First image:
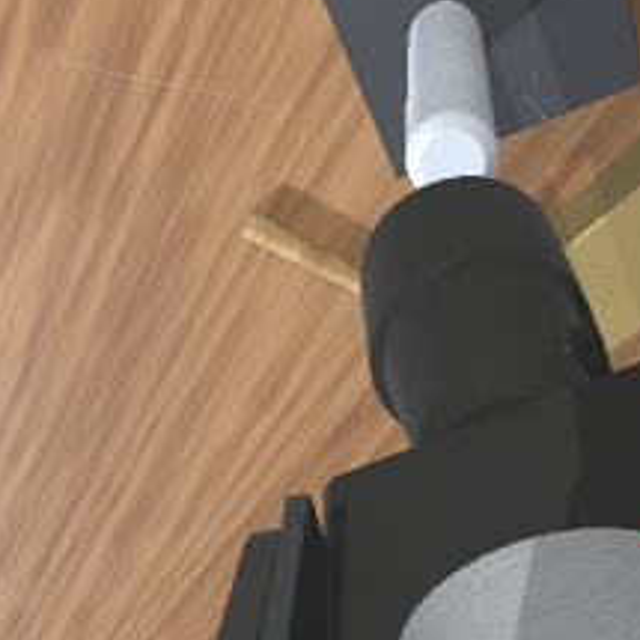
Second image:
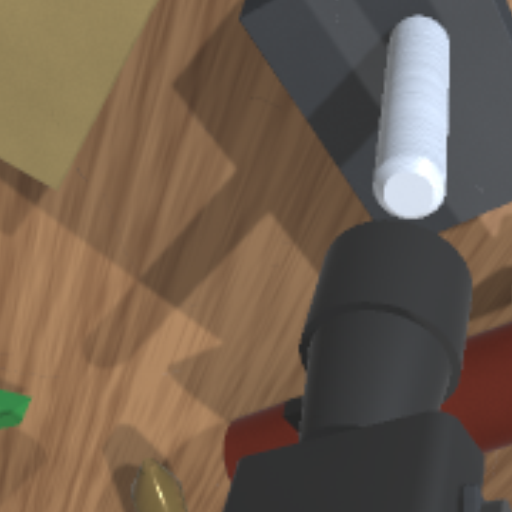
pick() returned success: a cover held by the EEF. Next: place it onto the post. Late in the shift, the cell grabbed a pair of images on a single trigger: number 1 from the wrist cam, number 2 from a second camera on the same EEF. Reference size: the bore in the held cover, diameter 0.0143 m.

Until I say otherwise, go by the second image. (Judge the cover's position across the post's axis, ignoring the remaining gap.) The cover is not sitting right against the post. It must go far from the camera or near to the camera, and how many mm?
Far from the camera, by 2.0 mm.

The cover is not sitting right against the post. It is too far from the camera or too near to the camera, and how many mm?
Too near to the camera, by 2.0 mm.

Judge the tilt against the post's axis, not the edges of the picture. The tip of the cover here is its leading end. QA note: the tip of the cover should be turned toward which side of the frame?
Left

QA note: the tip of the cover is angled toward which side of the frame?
Right

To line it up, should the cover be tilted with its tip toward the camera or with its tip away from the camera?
Tilt it 2° with its tip away from the camera.

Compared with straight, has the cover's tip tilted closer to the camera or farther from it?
Closer to the camera.
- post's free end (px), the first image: (452, 164)
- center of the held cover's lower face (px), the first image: (460, 274)
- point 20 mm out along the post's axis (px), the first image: (456, 232)
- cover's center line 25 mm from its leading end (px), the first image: (493, 394)
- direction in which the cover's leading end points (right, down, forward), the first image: [-0.09, -0.70, 0.71]
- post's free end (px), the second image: (408, 194)
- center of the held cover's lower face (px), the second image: (398, 282)
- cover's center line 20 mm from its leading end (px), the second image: (377, 373)
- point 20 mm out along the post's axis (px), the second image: (403, 265)
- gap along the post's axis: 26.6 mm
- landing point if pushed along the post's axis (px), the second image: (405, 184)
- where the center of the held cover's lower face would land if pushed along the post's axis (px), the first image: (454, 179)
